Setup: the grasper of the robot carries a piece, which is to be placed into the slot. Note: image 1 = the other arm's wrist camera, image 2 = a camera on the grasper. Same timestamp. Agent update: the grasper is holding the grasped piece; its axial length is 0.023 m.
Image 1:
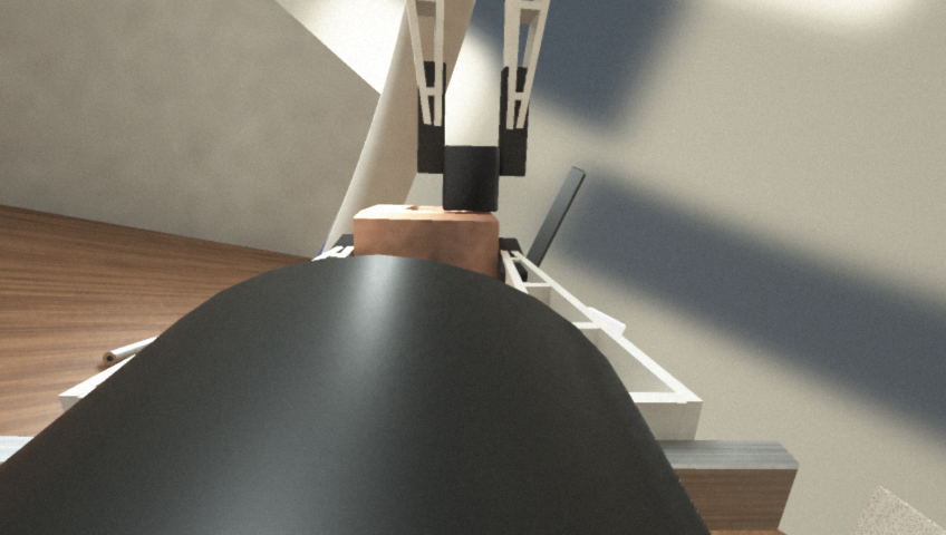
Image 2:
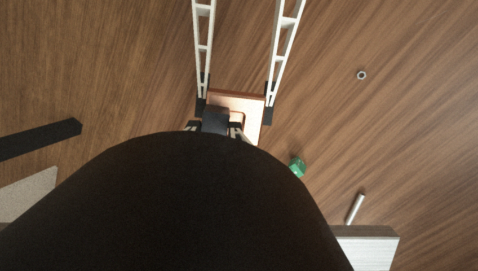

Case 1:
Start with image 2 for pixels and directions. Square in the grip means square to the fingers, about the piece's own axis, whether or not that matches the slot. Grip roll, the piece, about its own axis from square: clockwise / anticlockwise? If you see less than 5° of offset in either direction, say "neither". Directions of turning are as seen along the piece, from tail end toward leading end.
clockwise

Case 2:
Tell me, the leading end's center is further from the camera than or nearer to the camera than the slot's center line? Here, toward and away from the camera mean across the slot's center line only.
nearer

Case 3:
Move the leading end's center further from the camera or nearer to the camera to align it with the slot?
further

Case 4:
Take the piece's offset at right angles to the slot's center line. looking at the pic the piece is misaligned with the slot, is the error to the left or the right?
to the left

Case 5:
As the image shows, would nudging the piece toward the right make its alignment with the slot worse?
No
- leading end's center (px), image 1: (470, 209)
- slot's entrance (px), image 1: (439, 208)
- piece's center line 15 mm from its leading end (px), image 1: (471, 168)
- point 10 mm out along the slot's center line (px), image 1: (439, 182)
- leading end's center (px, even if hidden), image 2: (216, 117)
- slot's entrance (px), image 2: (229, 125)
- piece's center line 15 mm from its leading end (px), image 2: (215, 122)
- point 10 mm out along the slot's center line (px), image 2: (229, 128)
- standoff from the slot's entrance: 0 mm
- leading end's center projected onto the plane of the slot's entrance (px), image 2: (216, 117)
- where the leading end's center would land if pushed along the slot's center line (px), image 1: (470, 210)
